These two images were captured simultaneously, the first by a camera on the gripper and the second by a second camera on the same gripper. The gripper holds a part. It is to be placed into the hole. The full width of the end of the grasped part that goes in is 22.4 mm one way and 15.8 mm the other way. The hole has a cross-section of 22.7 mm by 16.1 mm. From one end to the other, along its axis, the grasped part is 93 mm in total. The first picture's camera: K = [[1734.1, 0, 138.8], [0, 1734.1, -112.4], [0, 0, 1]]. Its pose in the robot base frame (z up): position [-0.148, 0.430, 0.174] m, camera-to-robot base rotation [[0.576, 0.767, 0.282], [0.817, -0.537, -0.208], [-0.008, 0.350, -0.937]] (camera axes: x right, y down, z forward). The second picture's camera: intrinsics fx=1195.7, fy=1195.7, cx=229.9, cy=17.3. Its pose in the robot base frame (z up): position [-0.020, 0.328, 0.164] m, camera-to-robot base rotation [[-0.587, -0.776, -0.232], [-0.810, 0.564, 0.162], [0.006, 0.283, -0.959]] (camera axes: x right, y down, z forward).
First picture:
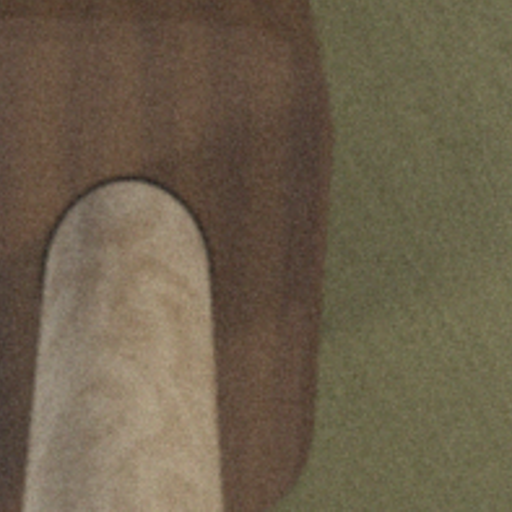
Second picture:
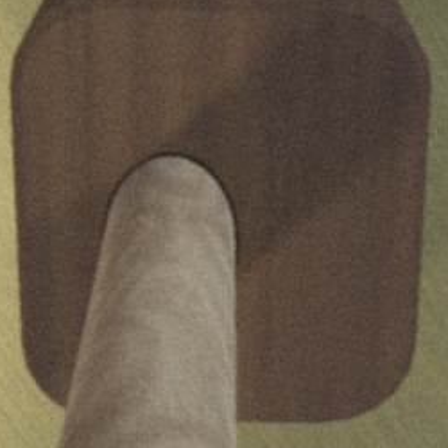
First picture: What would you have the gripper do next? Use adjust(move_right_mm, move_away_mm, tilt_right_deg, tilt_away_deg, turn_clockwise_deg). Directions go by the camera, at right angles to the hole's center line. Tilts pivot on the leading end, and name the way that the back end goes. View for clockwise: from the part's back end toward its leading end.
adjust(0.0, 0.0, 0, 0, 0)
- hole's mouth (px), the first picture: (127, 281)
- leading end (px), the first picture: (127, 282)
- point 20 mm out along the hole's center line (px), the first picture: (123, 411)
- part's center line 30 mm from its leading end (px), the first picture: (123, 491)
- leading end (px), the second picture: (170, 240)
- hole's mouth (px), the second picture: (170, 240)
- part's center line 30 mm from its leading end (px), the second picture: (156, 379)
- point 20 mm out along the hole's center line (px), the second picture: (162, 325)
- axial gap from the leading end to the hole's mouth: 0.2 mm
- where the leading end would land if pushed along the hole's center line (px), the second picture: (170, 239)
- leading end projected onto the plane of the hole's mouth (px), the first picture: (127, 281)

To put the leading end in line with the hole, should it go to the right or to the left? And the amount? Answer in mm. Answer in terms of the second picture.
0.0 mm

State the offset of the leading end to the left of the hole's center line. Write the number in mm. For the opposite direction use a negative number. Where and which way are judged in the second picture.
0.0
